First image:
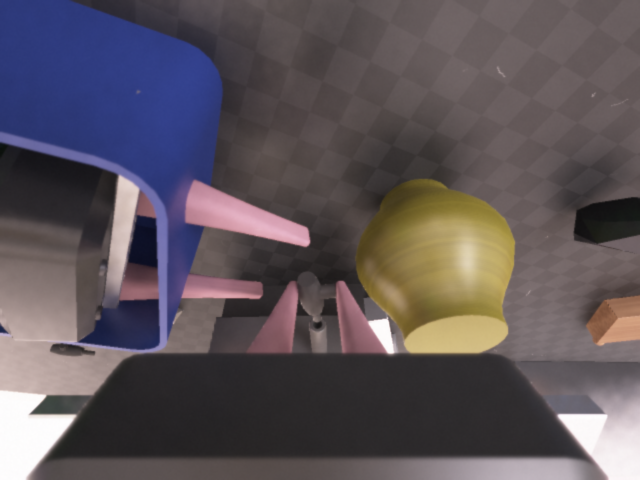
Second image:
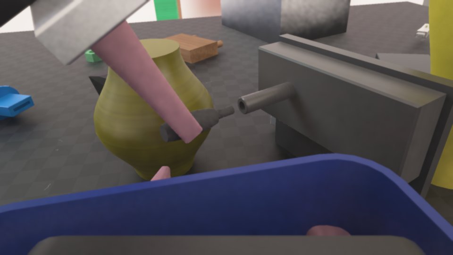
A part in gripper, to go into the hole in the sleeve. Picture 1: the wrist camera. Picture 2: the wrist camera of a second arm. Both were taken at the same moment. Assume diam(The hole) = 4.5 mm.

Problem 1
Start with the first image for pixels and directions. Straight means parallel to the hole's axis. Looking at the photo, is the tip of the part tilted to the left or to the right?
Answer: To the right.
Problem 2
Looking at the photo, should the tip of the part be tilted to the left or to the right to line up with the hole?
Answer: To the left.
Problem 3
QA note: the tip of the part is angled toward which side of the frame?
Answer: Right
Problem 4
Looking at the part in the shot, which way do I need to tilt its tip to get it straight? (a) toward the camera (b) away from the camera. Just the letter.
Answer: a
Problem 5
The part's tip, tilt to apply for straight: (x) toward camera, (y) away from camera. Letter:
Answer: x
